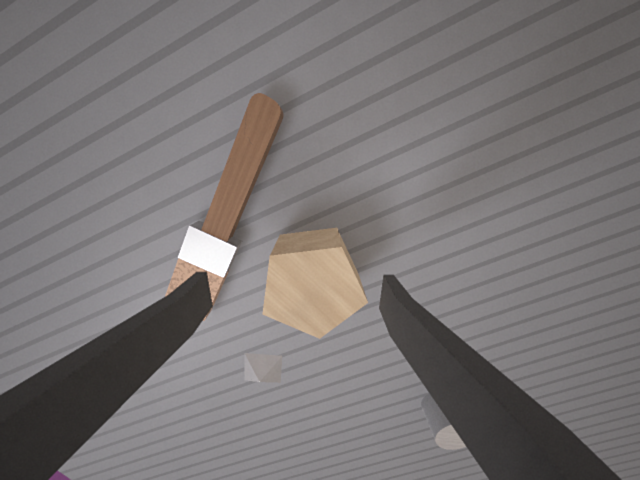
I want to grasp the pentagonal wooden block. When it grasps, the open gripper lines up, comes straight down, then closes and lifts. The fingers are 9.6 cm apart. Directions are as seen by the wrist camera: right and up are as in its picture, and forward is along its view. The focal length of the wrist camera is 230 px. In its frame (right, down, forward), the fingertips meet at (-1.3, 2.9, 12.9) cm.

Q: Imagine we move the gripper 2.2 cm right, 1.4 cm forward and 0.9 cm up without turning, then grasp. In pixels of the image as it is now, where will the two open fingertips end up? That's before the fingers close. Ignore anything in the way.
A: (256, 270) and (410, 272)

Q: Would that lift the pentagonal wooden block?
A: Yes.

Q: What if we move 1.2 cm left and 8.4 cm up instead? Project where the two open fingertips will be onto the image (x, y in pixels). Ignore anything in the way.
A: (189, 139) and (360, 143)

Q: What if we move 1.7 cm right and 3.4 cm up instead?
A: (240, 229) and (410, 232)

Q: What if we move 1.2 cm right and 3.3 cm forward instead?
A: (249, 279) and (385, 281)
